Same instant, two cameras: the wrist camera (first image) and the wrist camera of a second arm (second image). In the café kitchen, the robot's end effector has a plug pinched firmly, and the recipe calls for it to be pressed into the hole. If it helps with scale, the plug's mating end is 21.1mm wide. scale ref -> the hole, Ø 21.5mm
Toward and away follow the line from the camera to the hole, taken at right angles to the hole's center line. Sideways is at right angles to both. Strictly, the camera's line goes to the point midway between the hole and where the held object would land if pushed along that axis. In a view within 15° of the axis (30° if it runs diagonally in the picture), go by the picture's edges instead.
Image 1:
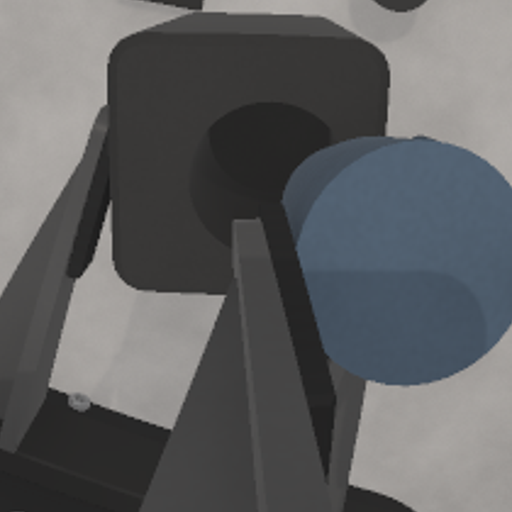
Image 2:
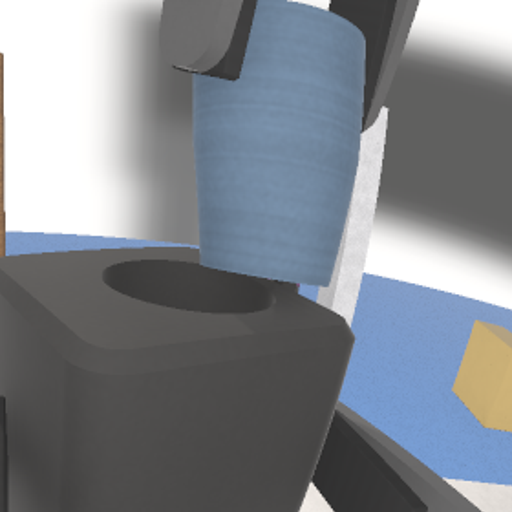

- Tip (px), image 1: (344, 209)
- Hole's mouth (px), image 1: (269, 182)
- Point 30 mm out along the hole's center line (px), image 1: (269, 271)
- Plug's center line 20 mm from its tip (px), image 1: (384, 240)
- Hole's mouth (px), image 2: (188, 282)
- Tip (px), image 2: (264, 273)
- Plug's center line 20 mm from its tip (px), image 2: (277, 120)
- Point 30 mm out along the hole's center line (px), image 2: (206, 35)
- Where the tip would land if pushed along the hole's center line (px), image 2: (262, 286)
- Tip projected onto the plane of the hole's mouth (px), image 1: (343, 205)

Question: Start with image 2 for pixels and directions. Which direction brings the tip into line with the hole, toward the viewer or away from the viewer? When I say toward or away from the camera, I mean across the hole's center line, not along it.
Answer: Toward

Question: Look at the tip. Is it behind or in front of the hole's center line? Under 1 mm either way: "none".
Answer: Behind

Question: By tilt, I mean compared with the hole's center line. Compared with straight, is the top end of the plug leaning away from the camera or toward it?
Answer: Away

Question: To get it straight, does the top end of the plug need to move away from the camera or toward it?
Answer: Toward

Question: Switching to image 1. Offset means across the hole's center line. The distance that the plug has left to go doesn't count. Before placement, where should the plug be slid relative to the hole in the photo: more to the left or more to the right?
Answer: It should be slid more to the left.
